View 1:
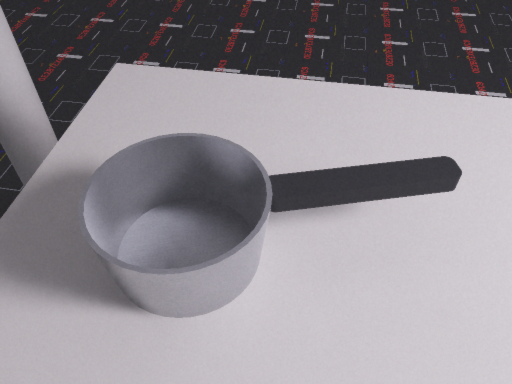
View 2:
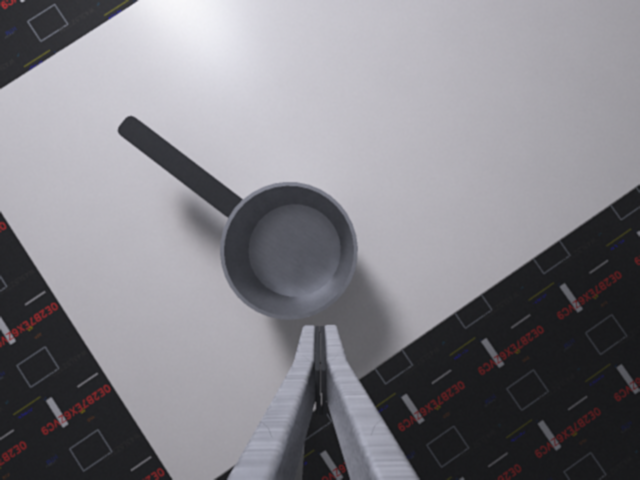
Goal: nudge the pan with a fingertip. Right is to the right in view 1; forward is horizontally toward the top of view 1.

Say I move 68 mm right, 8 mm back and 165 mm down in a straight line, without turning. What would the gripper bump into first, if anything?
Nothing
